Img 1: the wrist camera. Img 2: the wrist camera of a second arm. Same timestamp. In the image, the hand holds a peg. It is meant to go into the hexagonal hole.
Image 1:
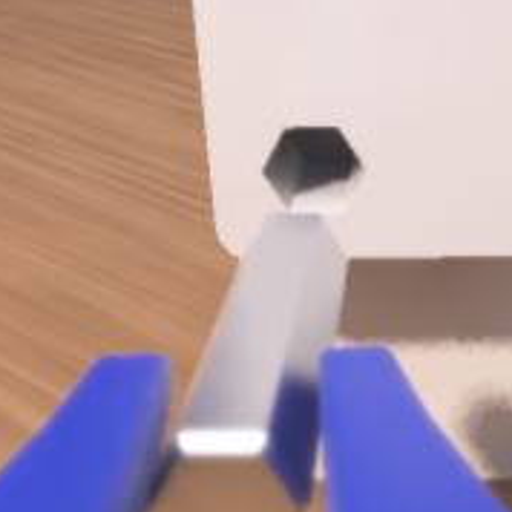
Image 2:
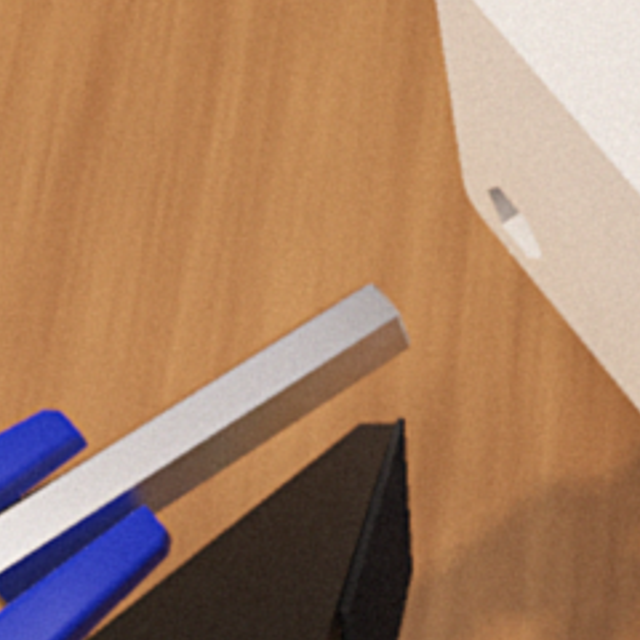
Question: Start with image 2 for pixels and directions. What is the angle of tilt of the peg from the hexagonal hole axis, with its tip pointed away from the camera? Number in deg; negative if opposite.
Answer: 9
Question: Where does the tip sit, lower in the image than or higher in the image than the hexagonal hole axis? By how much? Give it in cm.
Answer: 0.05 cm lower
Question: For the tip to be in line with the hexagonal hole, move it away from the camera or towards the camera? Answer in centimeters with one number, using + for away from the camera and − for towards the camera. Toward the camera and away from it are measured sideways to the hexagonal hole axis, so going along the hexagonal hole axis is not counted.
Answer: -0.17
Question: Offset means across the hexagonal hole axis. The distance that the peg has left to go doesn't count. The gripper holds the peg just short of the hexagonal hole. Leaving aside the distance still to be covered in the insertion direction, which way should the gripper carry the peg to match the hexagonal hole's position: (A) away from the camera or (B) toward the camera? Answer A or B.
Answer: B
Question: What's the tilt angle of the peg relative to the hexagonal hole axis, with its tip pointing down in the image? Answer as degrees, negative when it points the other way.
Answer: 2
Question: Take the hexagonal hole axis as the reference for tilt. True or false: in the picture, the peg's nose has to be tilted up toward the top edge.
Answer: True
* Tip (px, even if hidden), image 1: x=295, y=256
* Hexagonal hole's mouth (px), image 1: x=313, y=170
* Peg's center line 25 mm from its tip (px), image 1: x=275, y=325
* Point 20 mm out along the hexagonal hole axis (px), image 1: x=298, y=232
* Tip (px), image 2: x=388, y=313
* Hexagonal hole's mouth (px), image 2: x=514, y=223
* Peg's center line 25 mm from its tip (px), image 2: x=243, y=406
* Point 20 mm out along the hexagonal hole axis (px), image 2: x=403, y=298
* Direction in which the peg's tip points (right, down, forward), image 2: [0.77, -0.56, 0.31]
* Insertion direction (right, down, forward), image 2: [0.80, -0.58, 0.16]
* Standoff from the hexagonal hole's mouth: 2.29 cm
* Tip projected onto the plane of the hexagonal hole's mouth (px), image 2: x=514, y=227
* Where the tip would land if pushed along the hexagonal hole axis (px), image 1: x=313, y=183
